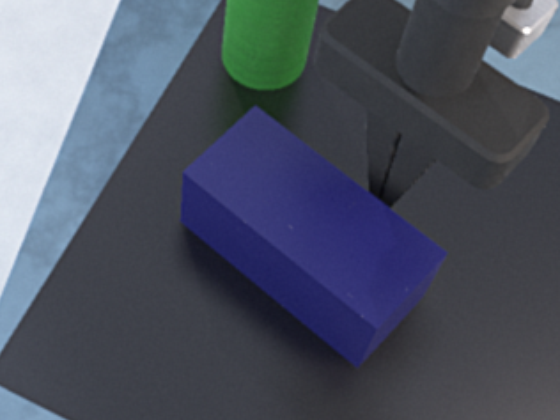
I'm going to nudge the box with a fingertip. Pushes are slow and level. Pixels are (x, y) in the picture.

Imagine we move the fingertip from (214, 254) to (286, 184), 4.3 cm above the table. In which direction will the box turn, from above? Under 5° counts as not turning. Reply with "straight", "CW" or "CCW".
CW
